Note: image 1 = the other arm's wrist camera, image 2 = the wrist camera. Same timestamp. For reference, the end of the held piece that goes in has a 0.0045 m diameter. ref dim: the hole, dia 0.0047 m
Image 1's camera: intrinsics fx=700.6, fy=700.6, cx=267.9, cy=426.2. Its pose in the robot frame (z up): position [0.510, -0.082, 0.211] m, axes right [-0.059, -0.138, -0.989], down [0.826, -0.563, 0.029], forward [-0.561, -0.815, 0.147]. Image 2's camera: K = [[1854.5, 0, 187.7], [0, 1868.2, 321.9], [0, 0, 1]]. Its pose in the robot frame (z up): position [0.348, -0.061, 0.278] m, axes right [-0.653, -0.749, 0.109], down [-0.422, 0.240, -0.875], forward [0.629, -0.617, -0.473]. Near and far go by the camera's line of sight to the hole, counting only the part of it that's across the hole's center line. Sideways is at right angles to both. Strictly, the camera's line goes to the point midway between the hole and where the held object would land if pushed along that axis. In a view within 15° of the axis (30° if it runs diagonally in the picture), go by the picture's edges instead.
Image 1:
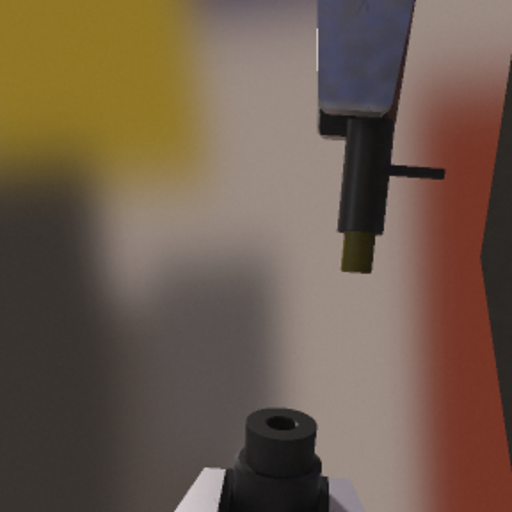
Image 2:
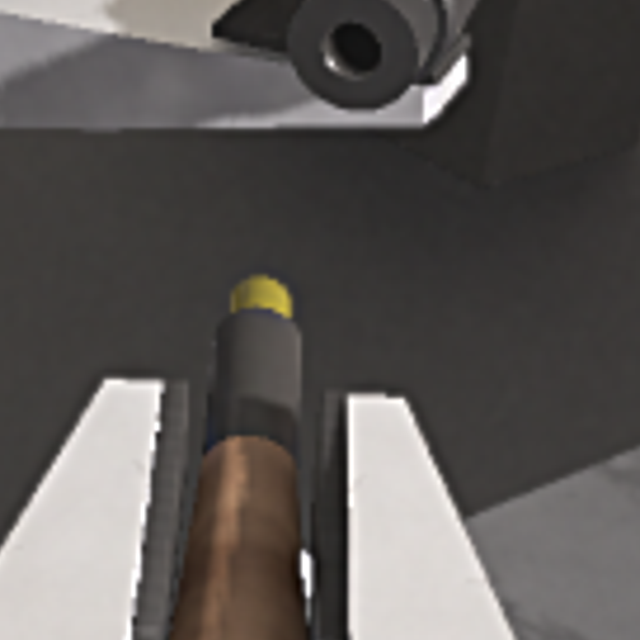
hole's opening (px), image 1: x=281, y=423
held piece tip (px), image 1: x=356, y=272
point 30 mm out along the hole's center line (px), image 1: x=297, y=232
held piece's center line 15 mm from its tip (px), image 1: x=367, y=163
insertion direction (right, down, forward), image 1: [-0.07, 0.89, 0.45]
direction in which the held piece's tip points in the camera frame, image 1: [-0.08, 0.98, 0.18]
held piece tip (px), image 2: x=259, y=300
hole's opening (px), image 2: x=352, y=50
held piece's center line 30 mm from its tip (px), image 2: x=243, y=573
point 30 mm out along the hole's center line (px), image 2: x=236, y=235
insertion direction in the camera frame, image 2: [0.34, -0.55, 0.76]
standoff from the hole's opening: 2.50 cm
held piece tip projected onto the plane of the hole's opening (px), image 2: x=350, y=143
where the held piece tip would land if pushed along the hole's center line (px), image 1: x=336, y=426
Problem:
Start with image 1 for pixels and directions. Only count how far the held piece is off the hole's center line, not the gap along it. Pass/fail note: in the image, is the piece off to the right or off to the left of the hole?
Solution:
Off to the right
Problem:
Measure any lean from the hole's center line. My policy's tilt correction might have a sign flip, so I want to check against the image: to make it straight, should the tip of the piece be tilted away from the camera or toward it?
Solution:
The tip should be tilted away from the camera.
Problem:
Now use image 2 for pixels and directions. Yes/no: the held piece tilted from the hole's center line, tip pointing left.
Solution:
yes
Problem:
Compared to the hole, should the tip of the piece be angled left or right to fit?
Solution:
Right.
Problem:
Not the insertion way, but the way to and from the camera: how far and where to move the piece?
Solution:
8.0 mm closer to the camera
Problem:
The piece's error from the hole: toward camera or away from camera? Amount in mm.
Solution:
Away from camera, 8.0 mm.
